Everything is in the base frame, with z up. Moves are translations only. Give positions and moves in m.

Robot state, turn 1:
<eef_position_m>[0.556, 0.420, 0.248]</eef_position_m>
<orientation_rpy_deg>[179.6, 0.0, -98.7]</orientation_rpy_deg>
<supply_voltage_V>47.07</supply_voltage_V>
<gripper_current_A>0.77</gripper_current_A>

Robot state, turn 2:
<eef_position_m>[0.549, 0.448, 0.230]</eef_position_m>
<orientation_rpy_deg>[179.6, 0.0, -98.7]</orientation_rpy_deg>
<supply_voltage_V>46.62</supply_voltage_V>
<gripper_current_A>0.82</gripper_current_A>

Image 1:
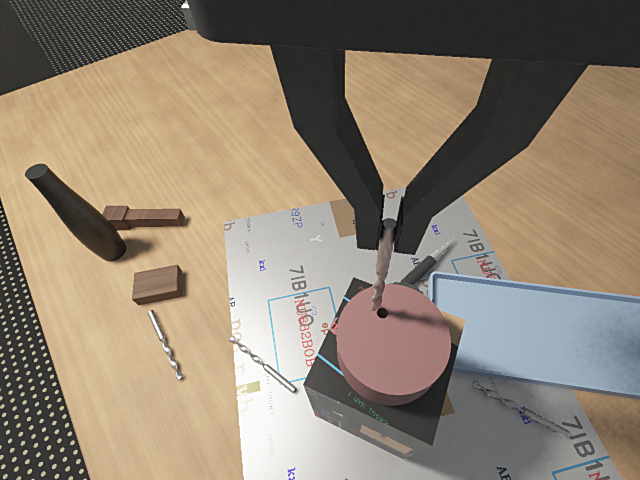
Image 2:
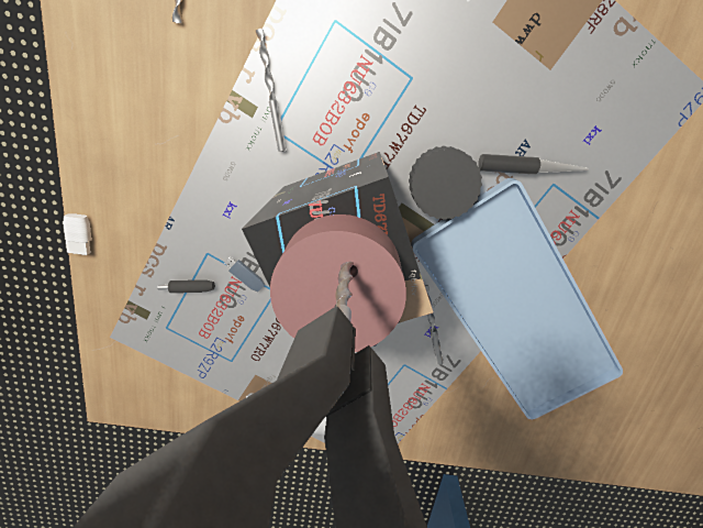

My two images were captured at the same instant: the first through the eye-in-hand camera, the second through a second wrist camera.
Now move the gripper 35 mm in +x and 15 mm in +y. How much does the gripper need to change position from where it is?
[0.035, 0.015, 0.000]

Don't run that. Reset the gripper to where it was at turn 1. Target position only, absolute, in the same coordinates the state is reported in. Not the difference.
[0.556, 0.420, 0.248]
